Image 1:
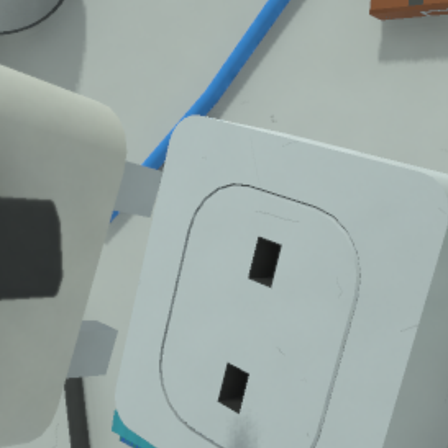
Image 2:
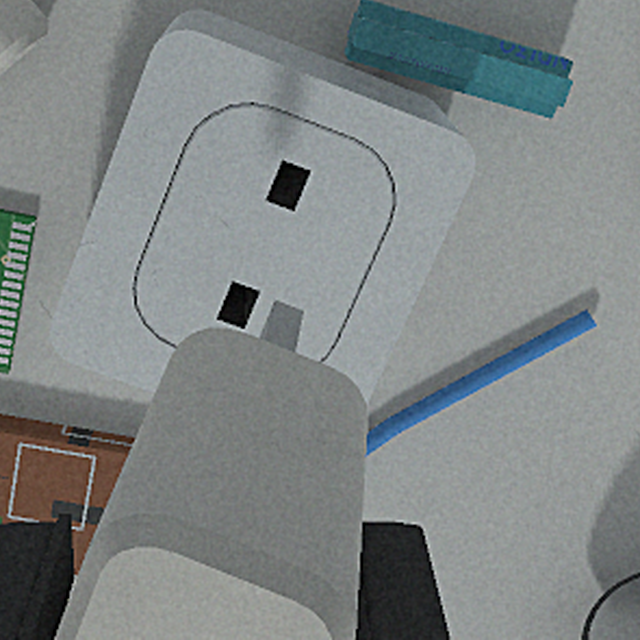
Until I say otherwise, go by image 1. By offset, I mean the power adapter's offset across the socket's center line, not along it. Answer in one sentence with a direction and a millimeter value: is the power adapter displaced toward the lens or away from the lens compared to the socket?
It is displaced 1.4 mm toward the lens.
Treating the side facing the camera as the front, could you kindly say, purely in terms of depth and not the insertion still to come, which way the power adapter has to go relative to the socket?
Toward the back
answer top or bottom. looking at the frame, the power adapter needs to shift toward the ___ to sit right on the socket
bottom
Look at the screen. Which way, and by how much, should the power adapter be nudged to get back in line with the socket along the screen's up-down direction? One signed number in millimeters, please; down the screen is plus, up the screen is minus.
+9.6 mm
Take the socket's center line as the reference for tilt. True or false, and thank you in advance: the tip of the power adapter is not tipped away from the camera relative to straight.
False
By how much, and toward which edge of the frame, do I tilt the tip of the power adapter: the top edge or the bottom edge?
4° toward the top edge
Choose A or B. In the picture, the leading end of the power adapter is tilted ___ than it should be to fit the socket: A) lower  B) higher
A
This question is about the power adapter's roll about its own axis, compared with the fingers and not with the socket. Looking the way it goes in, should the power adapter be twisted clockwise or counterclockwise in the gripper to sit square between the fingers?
It should be twisted counterclockwise in the gripper.
